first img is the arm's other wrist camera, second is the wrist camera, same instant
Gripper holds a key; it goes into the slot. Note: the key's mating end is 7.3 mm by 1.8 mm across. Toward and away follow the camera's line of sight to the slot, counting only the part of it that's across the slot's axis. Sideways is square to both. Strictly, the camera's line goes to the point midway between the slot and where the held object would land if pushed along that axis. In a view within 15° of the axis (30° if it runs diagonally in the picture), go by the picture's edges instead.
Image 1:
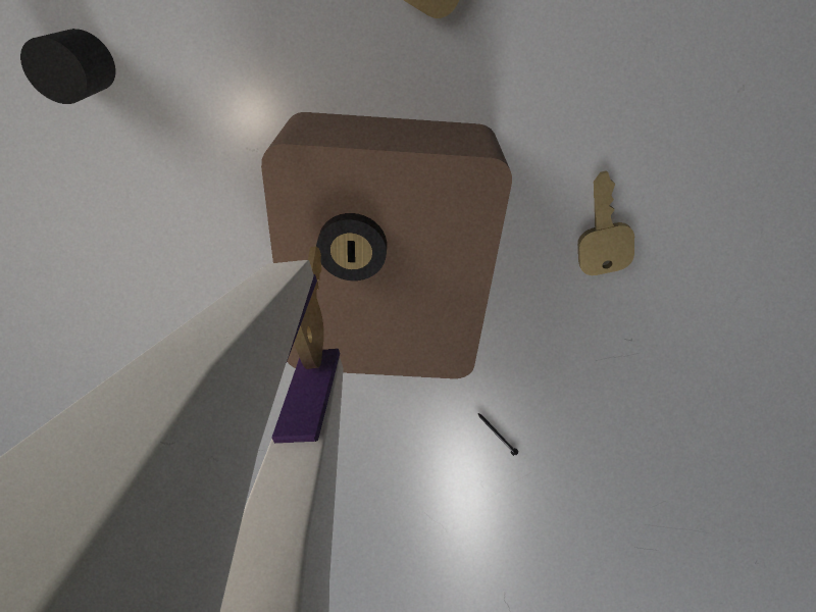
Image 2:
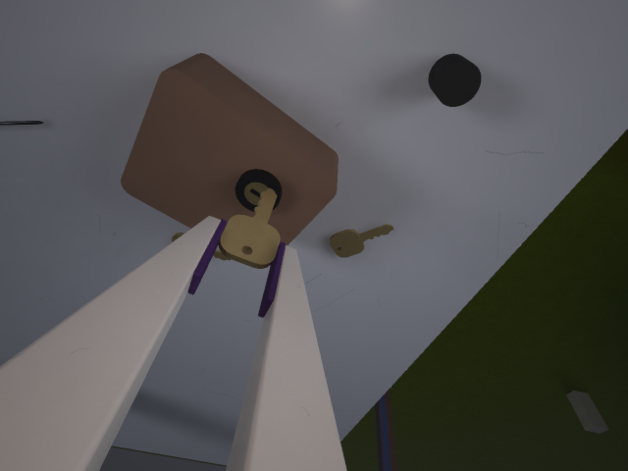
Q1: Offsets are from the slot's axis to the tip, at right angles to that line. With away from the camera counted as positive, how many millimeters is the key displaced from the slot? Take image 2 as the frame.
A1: -8.9 mm
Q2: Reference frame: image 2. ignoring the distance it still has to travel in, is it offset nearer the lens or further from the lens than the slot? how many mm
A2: nearer the lens, 8.9 mm
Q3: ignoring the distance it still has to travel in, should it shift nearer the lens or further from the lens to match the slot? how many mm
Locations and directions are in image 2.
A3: further from the lens, 8.9 mm
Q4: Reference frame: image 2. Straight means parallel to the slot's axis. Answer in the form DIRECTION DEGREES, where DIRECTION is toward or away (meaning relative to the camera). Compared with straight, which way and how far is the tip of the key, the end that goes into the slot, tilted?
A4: toward 5
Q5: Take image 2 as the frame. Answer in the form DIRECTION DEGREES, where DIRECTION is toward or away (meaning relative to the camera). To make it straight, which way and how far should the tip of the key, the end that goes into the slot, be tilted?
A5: away 5
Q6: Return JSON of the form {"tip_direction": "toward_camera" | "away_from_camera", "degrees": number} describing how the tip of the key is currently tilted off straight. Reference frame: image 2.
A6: {"tip_direction": "toward_camera", "degrees": 5}
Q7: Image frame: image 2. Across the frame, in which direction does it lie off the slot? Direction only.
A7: right
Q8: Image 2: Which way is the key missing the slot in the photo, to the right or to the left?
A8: It's missing it to the right.
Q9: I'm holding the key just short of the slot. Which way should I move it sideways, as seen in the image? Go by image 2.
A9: Left.
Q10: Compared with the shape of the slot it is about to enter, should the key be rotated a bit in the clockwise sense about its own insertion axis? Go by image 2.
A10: Yes
